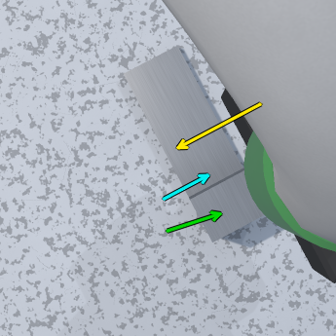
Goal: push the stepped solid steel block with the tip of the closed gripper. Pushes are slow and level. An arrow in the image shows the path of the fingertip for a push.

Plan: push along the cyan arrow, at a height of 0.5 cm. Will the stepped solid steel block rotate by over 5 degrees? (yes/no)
no
